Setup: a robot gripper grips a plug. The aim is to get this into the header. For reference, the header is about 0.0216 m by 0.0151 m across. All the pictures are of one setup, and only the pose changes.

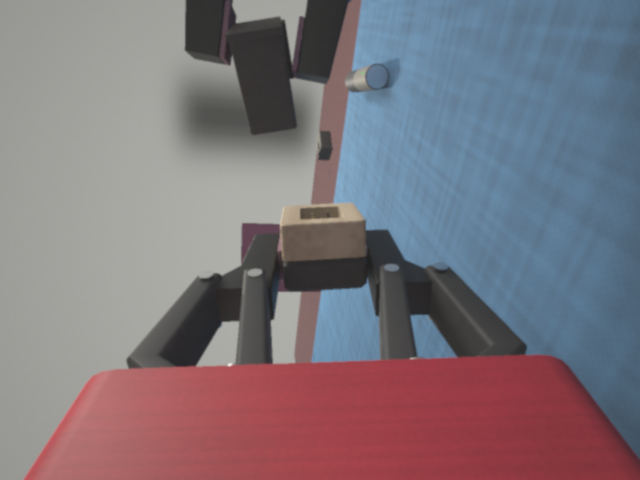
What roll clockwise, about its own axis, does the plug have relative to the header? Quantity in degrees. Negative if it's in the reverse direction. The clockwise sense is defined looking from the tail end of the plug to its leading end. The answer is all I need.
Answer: -0.8
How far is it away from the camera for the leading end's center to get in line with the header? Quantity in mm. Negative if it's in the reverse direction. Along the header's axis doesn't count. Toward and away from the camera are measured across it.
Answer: 6.7

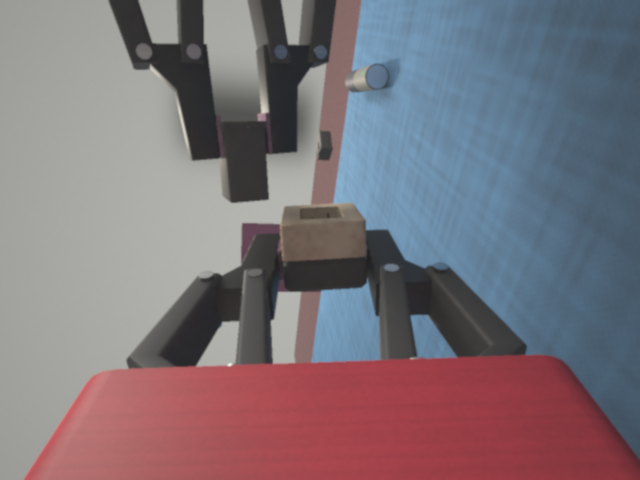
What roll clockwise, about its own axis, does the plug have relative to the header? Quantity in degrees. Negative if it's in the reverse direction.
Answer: -19.0
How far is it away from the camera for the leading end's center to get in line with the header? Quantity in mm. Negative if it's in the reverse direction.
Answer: -14.8

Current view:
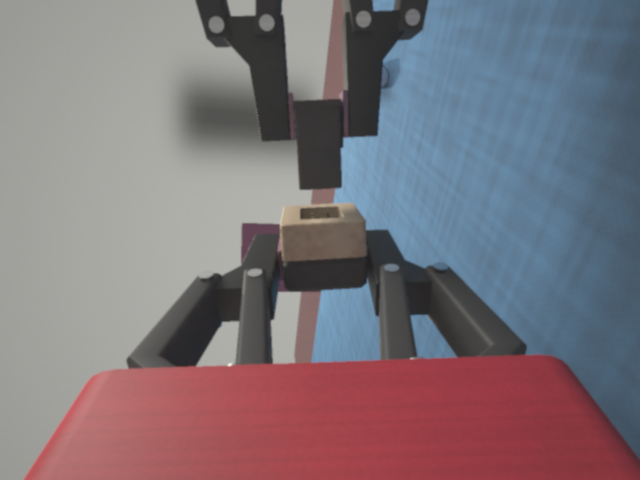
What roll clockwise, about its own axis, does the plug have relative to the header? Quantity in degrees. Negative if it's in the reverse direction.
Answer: 0.0
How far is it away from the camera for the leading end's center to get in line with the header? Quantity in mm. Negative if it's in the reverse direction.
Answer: 0.0

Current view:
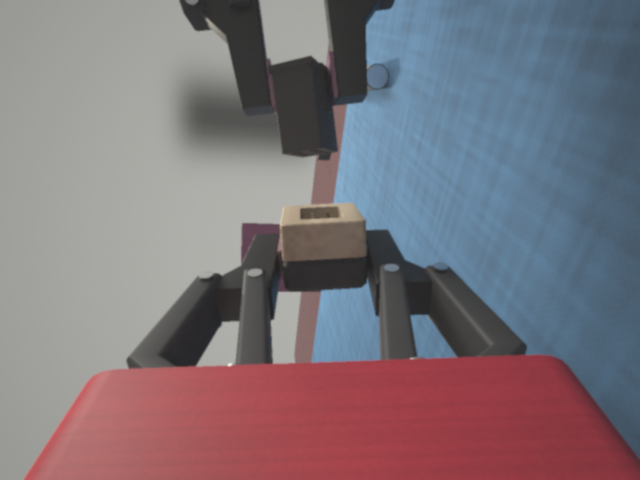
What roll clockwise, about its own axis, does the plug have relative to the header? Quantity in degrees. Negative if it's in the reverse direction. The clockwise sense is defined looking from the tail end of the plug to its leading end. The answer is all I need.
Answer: 19.8
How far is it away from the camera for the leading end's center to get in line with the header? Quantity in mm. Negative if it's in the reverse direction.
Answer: 0.1

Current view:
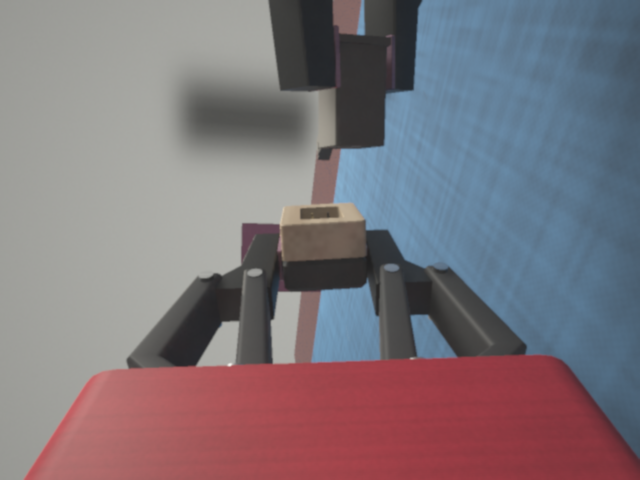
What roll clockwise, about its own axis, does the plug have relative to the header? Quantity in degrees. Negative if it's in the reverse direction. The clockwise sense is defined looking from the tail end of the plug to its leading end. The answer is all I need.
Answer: -11.9
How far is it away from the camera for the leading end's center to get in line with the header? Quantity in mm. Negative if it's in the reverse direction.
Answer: 20.5

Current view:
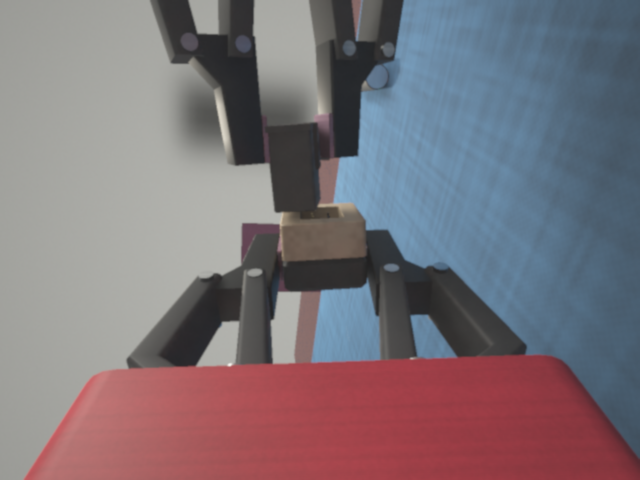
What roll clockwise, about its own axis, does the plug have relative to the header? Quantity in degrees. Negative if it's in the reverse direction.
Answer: 7.3
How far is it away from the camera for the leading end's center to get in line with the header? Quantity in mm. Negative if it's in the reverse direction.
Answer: 0.5

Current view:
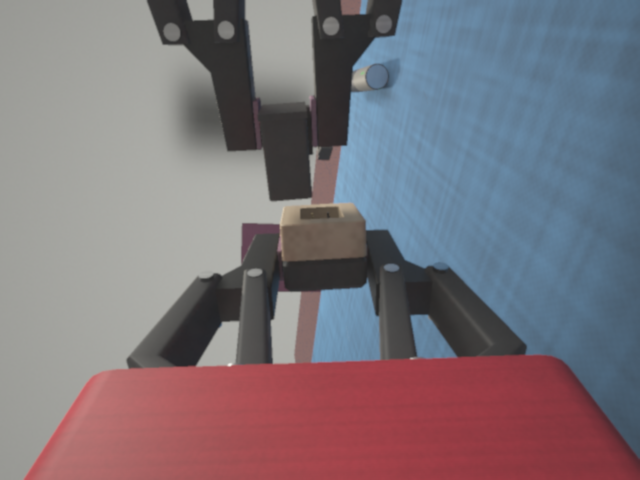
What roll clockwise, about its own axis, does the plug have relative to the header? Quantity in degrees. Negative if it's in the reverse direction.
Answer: 0.0
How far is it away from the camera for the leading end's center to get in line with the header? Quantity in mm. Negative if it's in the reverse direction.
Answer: 0.7

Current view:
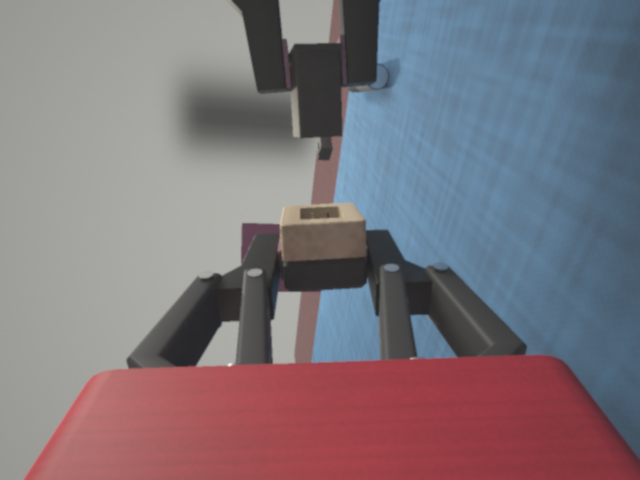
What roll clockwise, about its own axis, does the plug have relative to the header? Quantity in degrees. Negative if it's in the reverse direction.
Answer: -7.3
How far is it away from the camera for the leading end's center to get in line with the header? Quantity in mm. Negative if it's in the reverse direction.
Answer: -2.7
